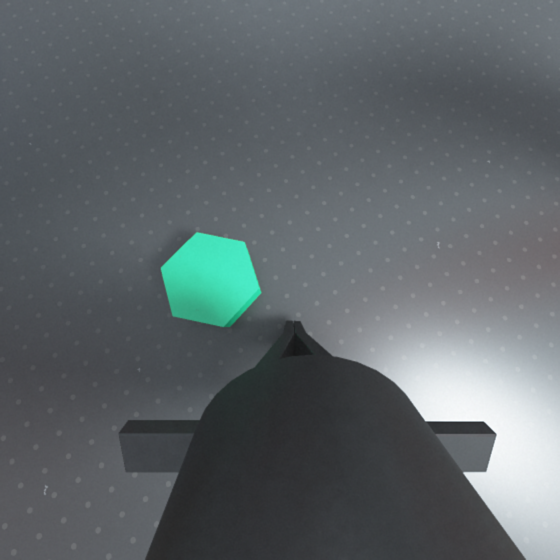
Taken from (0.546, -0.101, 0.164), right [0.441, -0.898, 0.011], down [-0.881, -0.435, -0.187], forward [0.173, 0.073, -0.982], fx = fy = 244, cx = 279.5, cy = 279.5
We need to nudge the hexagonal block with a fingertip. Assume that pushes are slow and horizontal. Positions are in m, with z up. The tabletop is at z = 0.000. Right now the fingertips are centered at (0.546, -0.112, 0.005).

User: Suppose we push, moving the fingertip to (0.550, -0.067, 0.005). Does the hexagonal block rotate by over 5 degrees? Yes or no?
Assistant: No

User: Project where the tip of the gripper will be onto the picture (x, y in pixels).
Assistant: (233, 297)

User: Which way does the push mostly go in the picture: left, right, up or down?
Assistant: left
